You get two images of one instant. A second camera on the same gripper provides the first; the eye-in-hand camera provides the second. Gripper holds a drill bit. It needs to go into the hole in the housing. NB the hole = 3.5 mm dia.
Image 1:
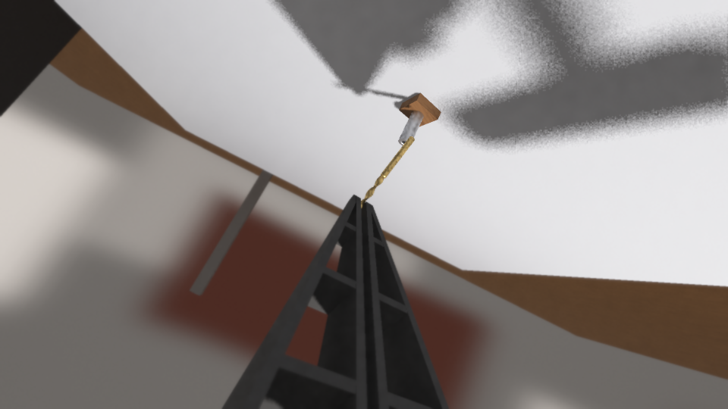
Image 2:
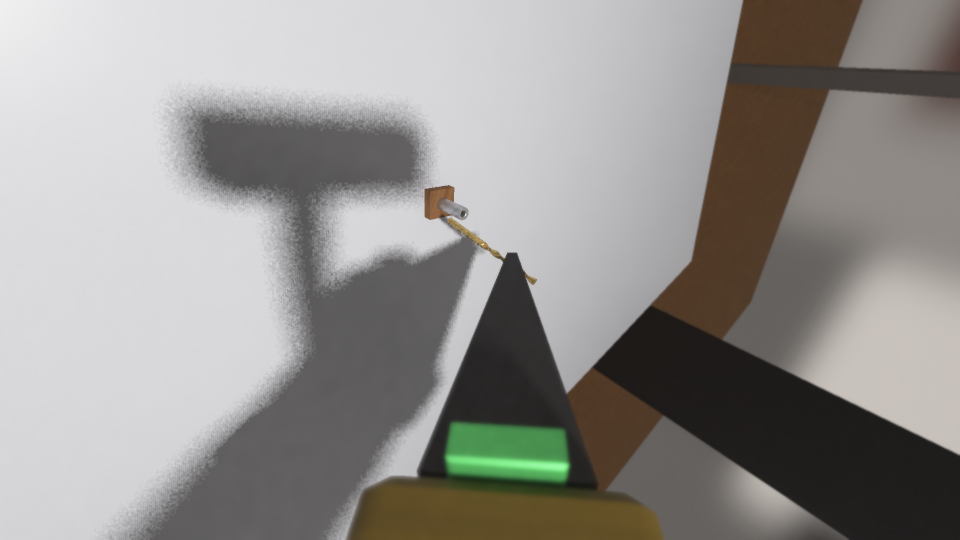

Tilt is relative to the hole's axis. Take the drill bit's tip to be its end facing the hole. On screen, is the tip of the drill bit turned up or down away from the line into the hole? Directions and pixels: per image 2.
up
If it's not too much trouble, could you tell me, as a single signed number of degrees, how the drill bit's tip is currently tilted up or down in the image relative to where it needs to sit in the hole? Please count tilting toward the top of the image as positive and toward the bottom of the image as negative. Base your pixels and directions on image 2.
+7°
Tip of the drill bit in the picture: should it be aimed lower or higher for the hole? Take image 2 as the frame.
lower
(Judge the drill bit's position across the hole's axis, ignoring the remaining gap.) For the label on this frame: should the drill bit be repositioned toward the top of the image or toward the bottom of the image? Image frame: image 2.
Top
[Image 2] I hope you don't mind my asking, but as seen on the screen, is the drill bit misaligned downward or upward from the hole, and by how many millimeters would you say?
Downward, 6.3 mm
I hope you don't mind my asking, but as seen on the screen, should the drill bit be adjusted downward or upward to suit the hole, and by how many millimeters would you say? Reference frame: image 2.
Upward, 6.3 mm
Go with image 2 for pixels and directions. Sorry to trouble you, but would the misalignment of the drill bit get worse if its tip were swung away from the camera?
No
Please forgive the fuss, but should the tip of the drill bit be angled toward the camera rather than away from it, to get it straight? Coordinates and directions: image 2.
No
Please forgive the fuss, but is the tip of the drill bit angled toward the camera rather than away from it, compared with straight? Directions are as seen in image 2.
Yes
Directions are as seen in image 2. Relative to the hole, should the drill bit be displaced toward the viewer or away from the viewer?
Away from the viewer
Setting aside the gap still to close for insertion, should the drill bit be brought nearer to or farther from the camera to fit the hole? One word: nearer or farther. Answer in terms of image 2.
farther
